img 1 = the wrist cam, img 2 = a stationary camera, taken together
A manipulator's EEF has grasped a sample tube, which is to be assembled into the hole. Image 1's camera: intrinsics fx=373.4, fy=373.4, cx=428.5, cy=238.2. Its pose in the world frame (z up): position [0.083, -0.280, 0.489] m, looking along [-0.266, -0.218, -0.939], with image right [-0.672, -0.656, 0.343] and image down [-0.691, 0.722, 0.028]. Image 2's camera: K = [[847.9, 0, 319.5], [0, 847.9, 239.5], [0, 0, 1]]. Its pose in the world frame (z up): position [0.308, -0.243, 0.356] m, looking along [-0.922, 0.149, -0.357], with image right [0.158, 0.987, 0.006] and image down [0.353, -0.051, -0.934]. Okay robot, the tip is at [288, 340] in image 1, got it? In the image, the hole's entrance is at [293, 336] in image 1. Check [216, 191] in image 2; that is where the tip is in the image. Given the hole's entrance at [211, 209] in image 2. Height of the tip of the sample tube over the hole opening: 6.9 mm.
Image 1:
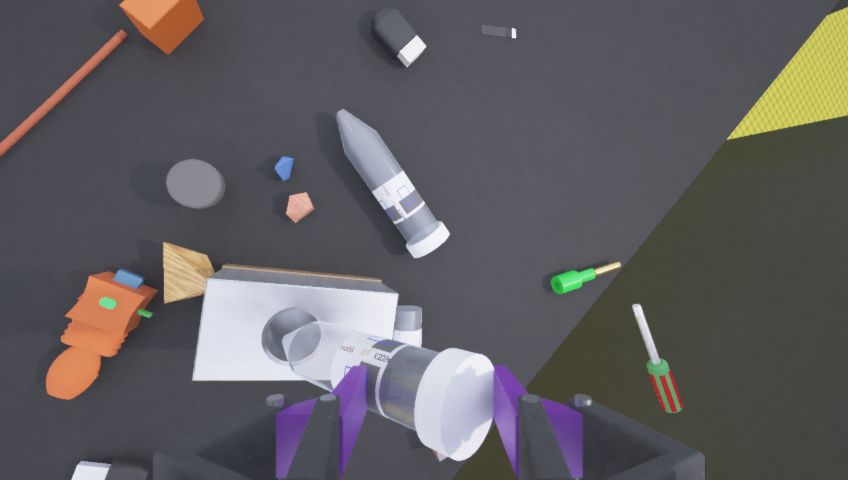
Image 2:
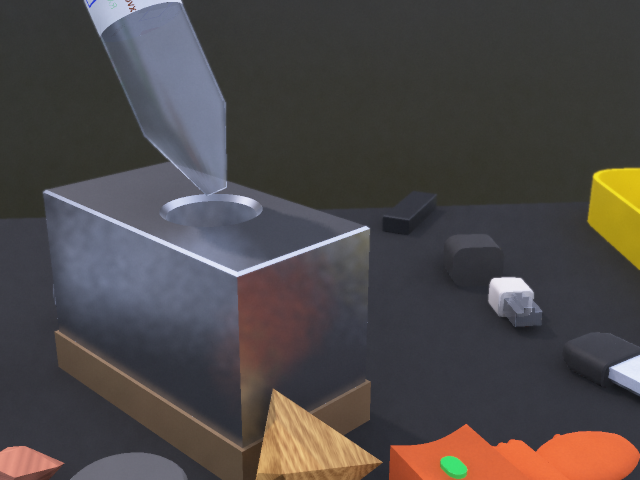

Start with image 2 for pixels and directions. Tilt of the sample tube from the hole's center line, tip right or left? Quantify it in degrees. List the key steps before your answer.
Tip at [216, 191]
50 mm back along its center line: [154, 49]
If it were straight, that would be at [210, 35]
The difference has a component of 58.4 px left
At about 3.22 px/mm, that's 58.4 / 3.22 = 18.1 mm
Its tail end leans asin(18.1 / 50) = 21° that way, so its tip points right
So: right, 21°
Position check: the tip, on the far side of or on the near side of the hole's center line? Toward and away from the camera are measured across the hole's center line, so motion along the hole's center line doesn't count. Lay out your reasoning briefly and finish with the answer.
Image 2: tip at [216, 191], hole at [211, 209]
Image 1: tip at [288, 340], hole at [293, 336]
Let g be the gap along the axis, d the offset away from image 2's camera, and s the offset to the right in image 2
s ≈ 2.0 mm
In image 2 it looks 5.8 mm out along the axis: 0.95 g + 0.32 d = 5.8
In image 1 it looks -3.0 mm across the axis (right is positive): 0.69 d - 0.72 s = -3.0
Solving: g = 6.9 mm, d = -2.3 mm
So: near side
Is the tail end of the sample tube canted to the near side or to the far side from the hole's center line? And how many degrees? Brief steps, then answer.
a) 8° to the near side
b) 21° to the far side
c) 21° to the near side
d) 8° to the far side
If it were straight, the sample tube would be seen about 72° from end-on
It's seen about 93° from end-on
Its tail end leans 93 - 72 = 21° to the far side, so its tip points to the near side
So: b
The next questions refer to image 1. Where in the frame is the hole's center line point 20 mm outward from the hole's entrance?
[294, 347]
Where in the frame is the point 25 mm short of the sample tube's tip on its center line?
[313, 349]
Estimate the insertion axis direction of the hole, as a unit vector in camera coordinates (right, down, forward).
[-0.34, -0.03, 0.94]
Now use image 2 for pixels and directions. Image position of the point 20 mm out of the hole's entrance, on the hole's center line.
[208, 150]
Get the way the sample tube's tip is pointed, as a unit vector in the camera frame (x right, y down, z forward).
[0.40, 0.92, 0.04]
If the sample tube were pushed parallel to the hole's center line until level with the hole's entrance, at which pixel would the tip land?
[217, 211]
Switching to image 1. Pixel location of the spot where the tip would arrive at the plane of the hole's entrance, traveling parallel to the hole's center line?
[288, 336]
